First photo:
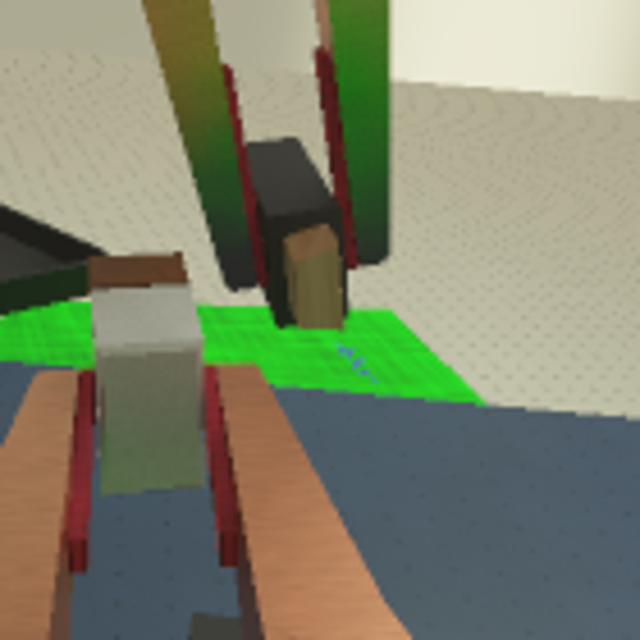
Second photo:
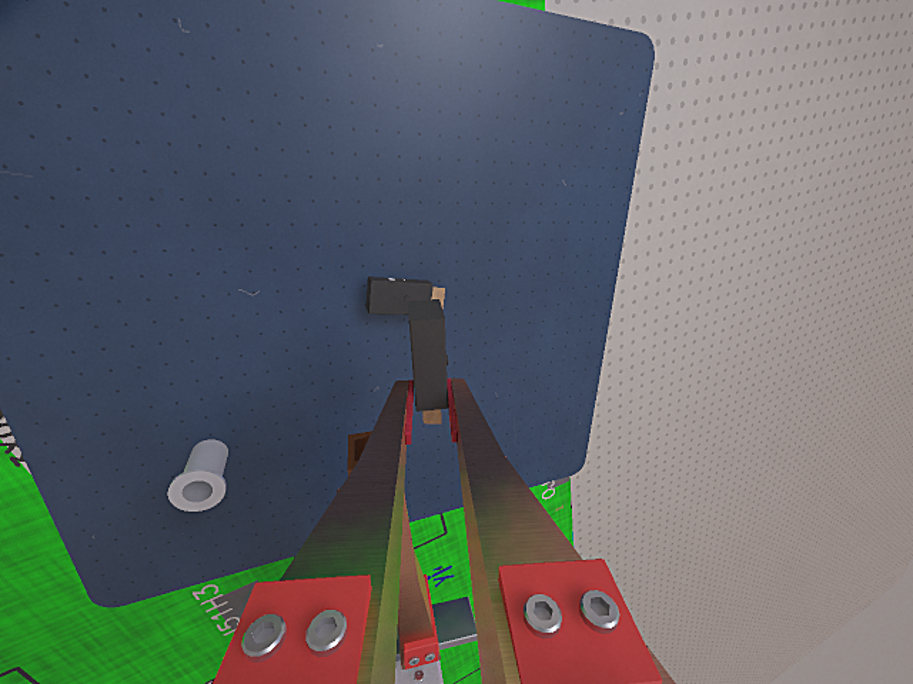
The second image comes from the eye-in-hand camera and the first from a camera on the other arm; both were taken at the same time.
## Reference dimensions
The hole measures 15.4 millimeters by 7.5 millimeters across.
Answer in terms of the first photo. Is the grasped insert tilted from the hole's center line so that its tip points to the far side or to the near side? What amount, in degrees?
0°
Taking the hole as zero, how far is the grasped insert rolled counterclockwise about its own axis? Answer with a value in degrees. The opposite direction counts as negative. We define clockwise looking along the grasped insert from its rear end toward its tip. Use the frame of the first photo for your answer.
-6
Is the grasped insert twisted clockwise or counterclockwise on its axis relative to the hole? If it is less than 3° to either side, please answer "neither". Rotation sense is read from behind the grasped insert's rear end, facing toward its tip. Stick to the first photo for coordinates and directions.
Clockwise
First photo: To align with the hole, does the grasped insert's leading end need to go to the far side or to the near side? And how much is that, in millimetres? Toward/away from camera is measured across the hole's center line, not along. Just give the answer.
Near side, 9 mm
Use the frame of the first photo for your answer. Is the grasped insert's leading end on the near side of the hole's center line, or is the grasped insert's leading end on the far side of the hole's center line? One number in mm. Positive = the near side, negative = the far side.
-9
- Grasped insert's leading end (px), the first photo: (319, 292)
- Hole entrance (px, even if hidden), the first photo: (137, 322)
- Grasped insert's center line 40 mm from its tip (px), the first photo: (275, 201)
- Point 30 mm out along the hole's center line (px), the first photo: (126, 241)
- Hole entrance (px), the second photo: (364, 448)
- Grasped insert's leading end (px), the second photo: (431, 414)
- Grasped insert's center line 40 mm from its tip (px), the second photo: (426, 324)
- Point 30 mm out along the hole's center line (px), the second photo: (354, 385)
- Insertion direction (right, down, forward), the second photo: [0.02, 0.90, 0.43]
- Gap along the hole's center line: 10 mm
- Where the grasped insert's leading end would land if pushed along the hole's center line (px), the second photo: (432, 434)
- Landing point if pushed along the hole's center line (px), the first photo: (334, 322)
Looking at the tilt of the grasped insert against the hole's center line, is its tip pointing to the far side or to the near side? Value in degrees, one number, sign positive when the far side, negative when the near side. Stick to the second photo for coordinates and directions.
0
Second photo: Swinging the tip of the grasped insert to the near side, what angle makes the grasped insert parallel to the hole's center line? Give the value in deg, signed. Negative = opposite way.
0
